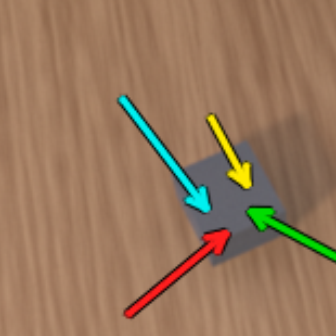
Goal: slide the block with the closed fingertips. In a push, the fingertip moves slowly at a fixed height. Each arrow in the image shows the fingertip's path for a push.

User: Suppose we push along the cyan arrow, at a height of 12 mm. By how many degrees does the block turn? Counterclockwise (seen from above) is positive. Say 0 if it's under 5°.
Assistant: 45
